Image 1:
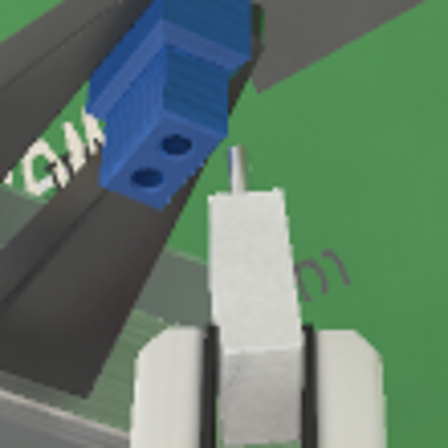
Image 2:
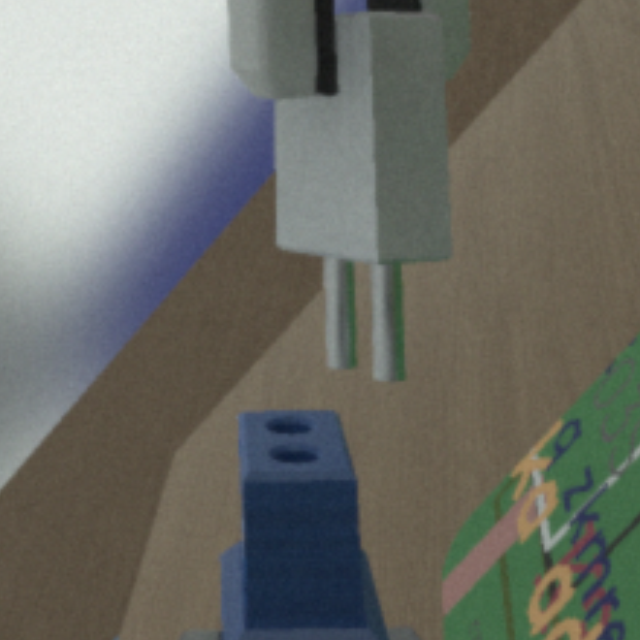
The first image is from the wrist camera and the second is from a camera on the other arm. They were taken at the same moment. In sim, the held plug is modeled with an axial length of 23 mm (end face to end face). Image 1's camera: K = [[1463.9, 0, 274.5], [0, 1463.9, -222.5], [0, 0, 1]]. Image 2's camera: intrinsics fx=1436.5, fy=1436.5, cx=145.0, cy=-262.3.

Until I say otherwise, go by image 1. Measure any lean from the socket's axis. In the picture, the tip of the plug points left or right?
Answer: left
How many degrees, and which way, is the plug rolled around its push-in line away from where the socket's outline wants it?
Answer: 32° counterclockwise.
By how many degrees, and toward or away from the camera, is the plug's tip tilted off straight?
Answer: 5 degrees, away from the camera.
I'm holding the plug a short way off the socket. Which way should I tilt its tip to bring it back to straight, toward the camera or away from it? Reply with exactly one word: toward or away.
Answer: toward
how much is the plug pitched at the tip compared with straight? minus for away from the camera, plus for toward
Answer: -5°
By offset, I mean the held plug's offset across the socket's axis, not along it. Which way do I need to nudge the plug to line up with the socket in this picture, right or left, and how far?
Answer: Left, 6.9 mm
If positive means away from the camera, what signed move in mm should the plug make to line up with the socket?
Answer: +1.7 mm
